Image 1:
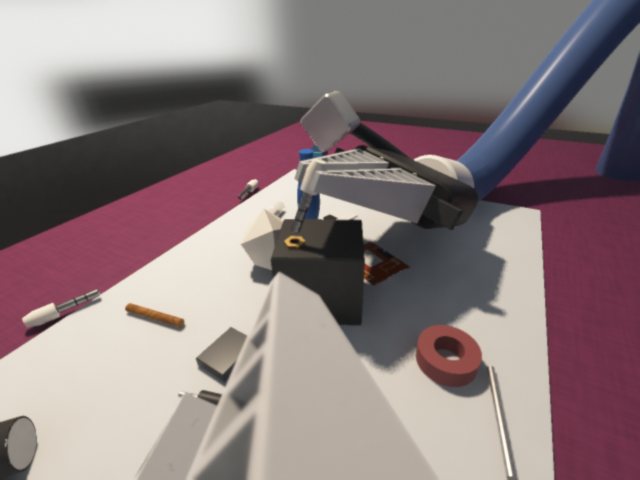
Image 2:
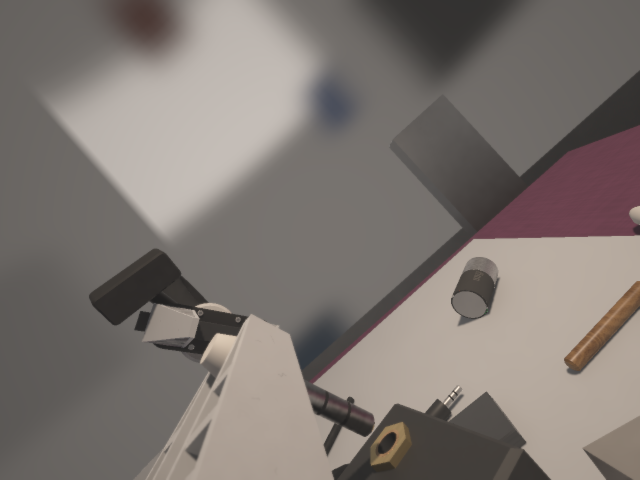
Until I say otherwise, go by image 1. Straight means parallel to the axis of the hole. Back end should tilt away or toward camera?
toward

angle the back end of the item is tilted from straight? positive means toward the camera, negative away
-6.1°

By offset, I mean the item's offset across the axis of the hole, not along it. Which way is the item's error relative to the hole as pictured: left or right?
Right

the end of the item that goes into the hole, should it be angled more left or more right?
right
